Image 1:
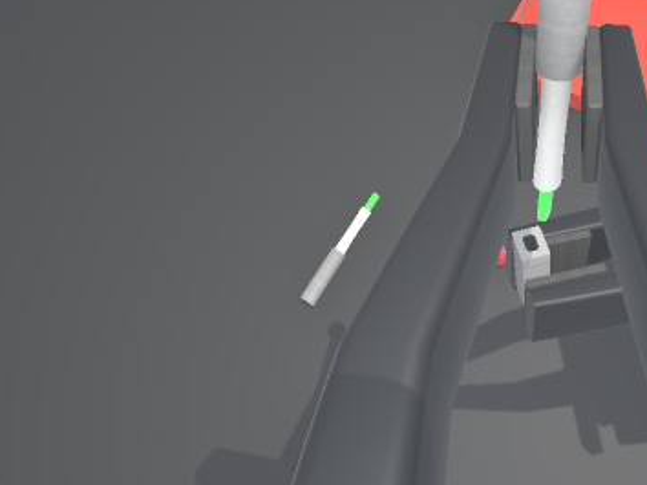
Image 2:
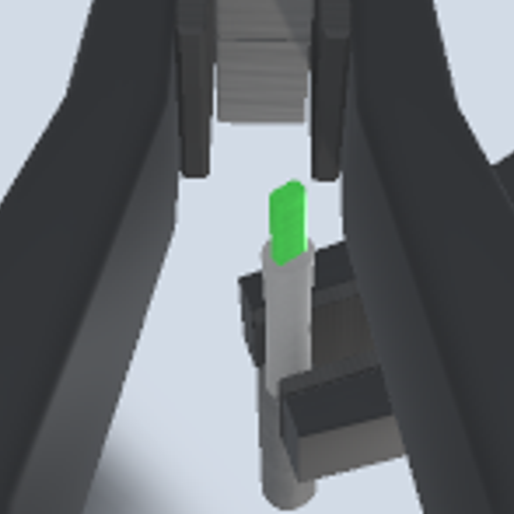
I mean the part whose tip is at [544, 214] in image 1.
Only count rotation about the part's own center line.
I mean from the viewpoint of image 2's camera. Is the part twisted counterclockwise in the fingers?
yes

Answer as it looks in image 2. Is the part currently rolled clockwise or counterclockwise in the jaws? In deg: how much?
counterclockwise, 18.0 deg

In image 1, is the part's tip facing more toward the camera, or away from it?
away
